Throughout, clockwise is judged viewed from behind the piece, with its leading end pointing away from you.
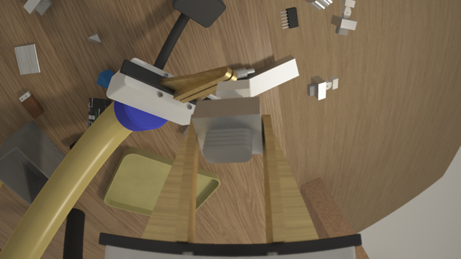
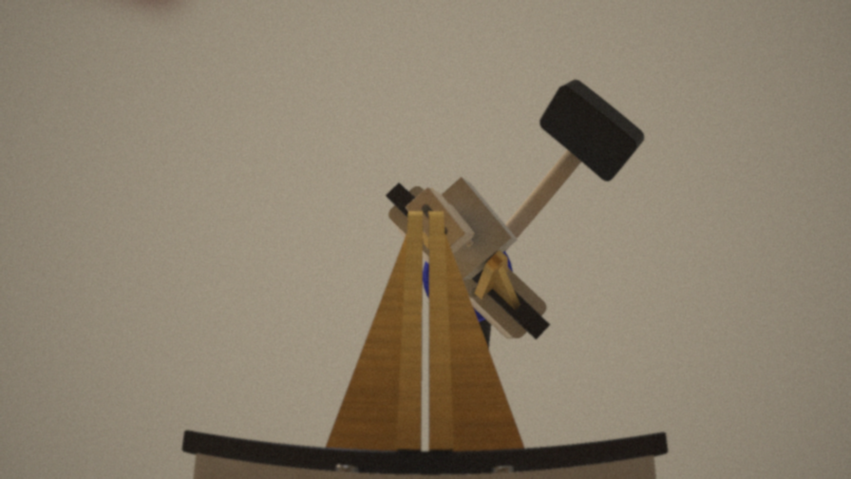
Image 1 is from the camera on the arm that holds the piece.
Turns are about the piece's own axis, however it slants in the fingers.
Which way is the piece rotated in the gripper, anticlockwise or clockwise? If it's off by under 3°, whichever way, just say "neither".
anticlockwise
